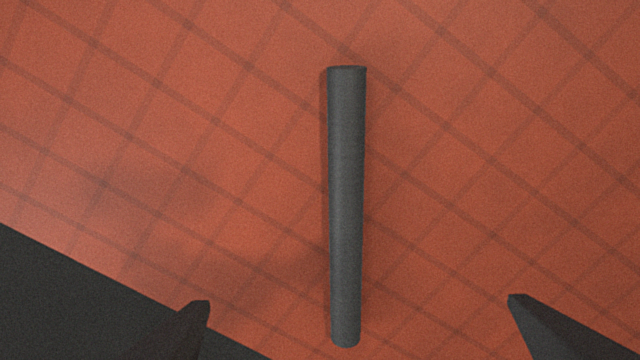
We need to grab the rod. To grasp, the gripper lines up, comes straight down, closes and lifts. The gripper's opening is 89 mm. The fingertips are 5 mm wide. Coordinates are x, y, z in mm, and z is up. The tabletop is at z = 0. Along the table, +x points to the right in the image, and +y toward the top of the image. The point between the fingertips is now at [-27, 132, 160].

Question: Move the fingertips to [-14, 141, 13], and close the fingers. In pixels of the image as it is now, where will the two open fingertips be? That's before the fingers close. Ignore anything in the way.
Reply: [288, 136] and [427, 133]

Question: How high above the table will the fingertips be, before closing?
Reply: 13 mm

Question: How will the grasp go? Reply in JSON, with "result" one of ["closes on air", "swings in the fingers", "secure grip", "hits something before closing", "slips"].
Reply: {"result": "secure grip"}
